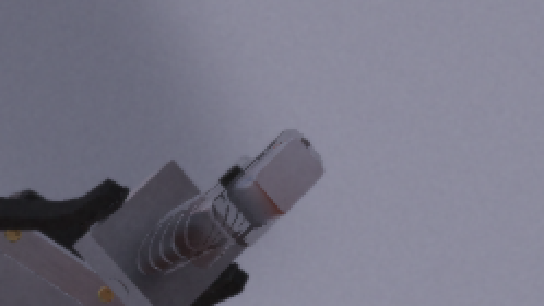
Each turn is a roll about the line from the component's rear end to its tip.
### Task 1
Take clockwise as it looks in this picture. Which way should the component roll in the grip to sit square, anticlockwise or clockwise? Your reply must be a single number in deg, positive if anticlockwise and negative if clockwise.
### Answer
16
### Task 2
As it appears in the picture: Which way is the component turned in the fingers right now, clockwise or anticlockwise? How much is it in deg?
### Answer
16° clockwise
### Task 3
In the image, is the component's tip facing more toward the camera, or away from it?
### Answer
Toward
